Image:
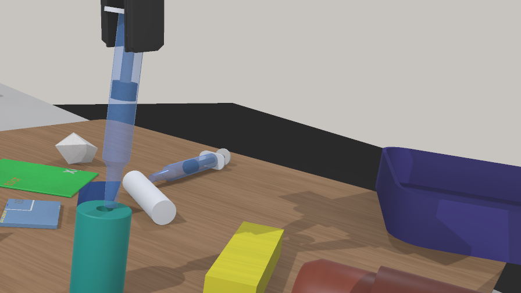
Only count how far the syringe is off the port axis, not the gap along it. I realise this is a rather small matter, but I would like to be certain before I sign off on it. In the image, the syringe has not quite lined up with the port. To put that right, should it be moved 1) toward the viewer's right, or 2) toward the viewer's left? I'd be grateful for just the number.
2
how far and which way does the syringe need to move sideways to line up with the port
2 mm left
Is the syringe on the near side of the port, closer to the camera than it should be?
No
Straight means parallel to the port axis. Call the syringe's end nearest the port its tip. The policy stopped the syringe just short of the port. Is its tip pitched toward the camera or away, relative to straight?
Its tip is pitched toward the camera.
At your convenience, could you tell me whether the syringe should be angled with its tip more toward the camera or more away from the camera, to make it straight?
Away
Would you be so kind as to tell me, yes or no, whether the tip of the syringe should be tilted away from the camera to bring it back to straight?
Yes
